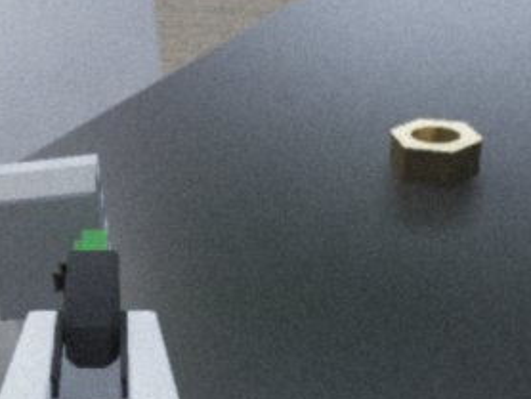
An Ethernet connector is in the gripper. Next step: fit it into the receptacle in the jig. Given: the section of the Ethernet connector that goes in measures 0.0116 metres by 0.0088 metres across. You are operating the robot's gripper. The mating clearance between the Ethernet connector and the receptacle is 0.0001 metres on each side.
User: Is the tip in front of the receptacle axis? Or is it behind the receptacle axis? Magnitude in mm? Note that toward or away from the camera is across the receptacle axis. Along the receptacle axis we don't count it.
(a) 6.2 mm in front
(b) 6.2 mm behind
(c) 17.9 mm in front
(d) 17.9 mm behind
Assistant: c

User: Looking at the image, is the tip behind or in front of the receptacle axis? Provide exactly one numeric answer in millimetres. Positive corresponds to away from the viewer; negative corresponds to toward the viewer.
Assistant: -17.9

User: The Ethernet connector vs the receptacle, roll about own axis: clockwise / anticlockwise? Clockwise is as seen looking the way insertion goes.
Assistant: clockwise

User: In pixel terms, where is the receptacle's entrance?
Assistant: x=75, y=280

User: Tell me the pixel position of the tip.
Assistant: x=95, y=248

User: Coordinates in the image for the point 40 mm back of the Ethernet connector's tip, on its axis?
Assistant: x=91, y=342

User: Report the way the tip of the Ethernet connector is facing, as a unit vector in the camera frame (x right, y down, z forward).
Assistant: [0.00, -0.43, 0.90]

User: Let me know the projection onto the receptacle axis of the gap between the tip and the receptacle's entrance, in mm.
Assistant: 10.9 mm

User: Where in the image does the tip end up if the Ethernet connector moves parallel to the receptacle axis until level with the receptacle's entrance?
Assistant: x=95, y=228
